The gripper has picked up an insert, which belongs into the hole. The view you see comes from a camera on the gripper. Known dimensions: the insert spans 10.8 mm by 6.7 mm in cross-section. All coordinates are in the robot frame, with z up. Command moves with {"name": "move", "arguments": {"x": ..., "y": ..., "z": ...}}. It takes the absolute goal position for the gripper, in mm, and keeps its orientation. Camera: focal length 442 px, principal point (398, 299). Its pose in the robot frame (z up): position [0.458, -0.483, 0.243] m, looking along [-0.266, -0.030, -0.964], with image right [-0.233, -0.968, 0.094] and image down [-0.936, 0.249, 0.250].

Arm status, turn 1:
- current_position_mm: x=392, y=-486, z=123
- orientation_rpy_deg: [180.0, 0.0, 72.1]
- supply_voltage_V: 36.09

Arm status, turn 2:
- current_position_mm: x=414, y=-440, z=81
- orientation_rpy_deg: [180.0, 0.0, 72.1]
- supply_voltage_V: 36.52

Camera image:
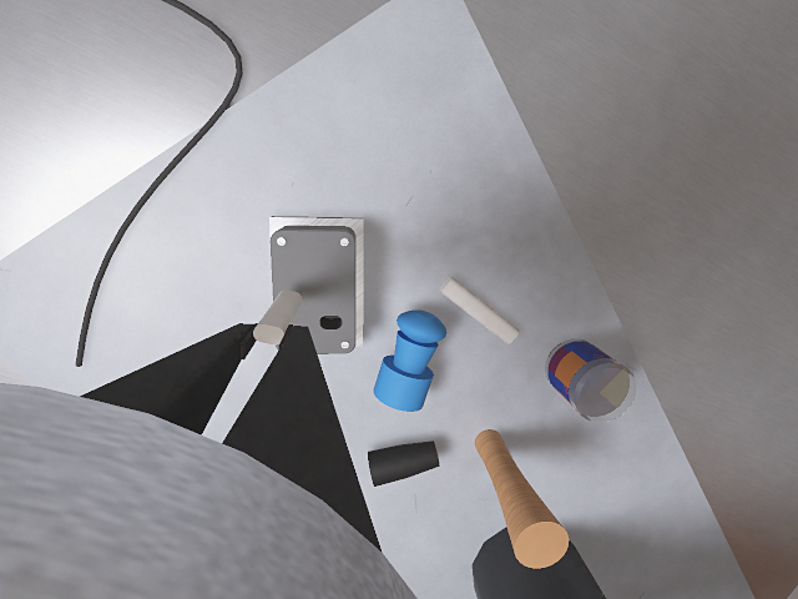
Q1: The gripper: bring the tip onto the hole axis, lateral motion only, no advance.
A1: {"name": "move", "arguments": {"x": 395, "y": -454, "z": 81}}
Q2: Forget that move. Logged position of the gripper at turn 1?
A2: x=392, y=-486, z=123
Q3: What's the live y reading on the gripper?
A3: -440 mm
